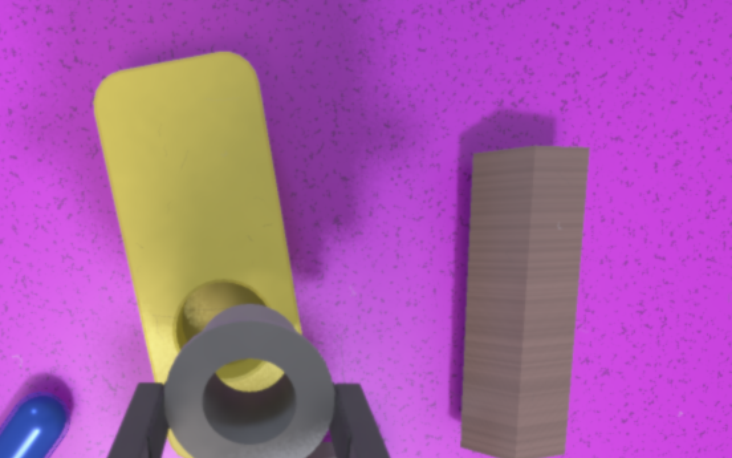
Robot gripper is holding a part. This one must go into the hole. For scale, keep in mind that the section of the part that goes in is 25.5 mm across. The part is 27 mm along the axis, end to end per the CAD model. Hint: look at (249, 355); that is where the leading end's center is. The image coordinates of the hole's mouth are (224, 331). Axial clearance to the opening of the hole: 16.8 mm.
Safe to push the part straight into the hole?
No. Tilt the part's back end 10° up in the image, pivoting on its leading end. Move the part 6.3 mm left and 3.2 mm up in the image. Then push it straight in.
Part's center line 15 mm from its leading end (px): (249, 379)
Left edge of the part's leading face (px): (196, 355)
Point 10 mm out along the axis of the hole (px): (224, 337)
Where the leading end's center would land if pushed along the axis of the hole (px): (248, 343)
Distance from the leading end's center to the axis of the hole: 7.0 mm
